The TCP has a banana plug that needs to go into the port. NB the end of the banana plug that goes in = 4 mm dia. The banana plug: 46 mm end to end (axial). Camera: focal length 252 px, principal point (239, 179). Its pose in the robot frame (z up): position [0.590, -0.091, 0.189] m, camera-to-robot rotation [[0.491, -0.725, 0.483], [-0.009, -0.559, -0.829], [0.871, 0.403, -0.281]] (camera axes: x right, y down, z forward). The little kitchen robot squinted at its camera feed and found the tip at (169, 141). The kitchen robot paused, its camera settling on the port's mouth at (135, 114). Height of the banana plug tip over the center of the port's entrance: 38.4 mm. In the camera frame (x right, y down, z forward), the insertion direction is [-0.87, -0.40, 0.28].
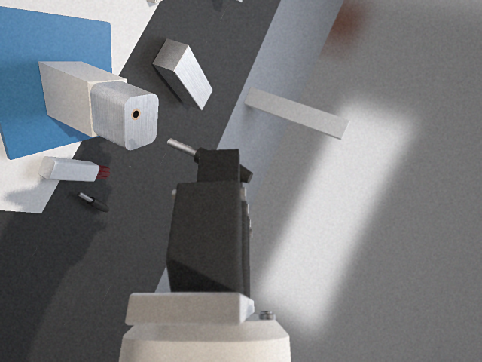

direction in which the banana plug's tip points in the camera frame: [-0.87, -0.40, 0.29]
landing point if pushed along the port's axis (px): (112, 116)
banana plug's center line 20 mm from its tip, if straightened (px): (202, 156)
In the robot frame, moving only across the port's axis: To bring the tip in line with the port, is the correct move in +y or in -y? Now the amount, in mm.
9 mm -y
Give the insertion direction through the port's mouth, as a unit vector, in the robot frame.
[0.00, 0.00, -1.00]
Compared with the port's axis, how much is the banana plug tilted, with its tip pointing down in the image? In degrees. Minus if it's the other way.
0
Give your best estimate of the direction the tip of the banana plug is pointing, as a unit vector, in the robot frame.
[0.00, -0.01, -1.00]
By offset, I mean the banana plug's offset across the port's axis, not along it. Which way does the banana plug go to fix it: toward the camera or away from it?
Away from the camera, 15 mm.
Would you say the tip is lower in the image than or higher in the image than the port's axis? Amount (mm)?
6 mm lower
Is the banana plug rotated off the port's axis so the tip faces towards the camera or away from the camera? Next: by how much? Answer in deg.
1 degree away
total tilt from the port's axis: 1 degree
